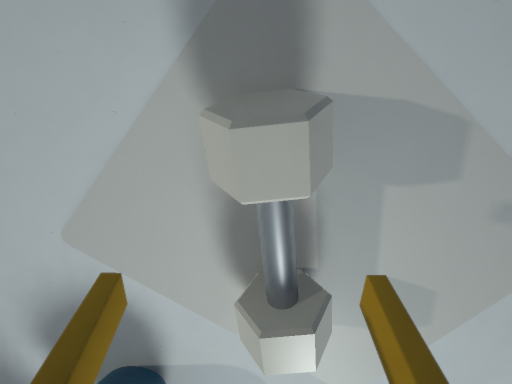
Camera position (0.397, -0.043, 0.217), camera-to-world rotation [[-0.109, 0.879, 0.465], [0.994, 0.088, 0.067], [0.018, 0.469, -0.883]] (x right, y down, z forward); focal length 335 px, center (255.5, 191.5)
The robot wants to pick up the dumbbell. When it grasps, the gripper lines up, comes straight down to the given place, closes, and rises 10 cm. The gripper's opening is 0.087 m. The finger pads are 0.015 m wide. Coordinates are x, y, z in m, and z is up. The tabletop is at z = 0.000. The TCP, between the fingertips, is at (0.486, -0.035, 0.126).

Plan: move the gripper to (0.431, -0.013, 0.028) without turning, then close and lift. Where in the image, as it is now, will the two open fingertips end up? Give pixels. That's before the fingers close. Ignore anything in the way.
(218, 87) and (375, 91)

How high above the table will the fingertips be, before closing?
0.028 m

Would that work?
No.

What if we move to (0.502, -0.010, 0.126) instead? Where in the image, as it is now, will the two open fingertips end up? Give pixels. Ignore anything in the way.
(194, 324) and (414, 325)

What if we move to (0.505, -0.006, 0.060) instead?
(218, 232) and (370, 234)

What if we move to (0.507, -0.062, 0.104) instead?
(83, 284) and (279, 286)

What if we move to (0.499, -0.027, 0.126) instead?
(149, 315) and (375, 316)

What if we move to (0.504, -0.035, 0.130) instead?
(124, 332) and (353, 333)

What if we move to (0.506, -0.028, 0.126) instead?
(148, 327) and (368, 328)

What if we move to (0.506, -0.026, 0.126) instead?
(153, 329) and (372, 330)
